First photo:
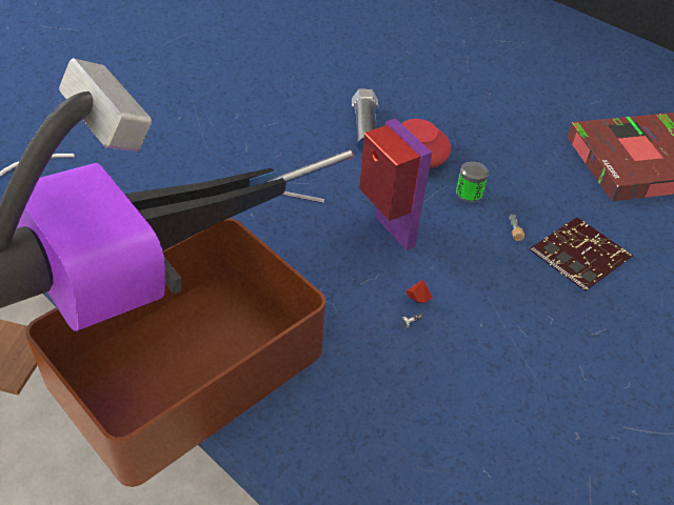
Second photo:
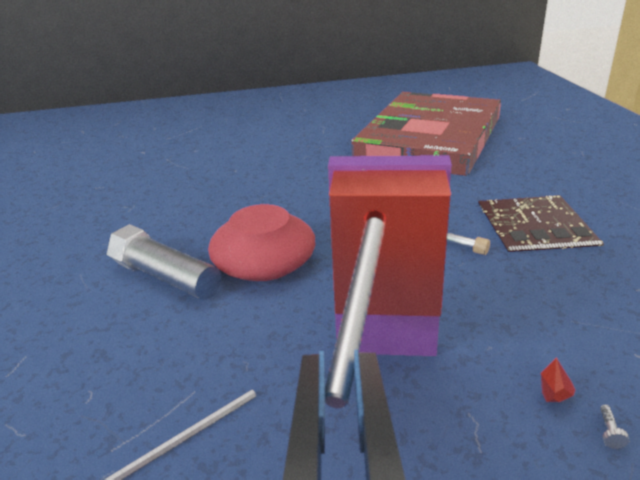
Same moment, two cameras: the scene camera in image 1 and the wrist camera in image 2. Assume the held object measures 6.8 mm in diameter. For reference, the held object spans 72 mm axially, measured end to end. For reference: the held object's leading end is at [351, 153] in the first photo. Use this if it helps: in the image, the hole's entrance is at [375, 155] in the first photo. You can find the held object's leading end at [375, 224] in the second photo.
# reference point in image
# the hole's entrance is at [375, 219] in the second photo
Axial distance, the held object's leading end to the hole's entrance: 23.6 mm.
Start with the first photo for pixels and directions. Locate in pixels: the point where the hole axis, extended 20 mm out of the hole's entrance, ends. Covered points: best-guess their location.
[354, 163]

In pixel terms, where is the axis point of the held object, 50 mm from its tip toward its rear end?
[293, 175]

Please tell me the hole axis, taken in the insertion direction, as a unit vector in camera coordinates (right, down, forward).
[0.85, -0.34, 0.40]

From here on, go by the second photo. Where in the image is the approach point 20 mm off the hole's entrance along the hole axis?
[374, 246]

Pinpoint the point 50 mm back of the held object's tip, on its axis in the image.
[350, 334]

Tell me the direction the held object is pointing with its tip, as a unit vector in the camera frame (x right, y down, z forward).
[0.21, -0.65, 0.73]

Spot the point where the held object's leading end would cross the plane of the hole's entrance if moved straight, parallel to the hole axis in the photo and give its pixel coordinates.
[376, 194]

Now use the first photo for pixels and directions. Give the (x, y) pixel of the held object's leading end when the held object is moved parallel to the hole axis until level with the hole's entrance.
[376, 144]

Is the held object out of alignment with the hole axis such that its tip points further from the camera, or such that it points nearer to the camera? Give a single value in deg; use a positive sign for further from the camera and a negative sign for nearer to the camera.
-12

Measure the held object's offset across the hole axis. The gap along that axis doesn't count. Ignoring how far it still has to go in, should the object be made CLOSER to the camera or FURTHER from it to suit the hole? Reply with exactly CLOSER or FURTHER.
FURTHER

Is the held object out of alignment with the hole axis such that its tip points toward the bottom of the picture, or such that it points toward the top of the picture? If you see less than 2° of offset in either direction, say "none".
none
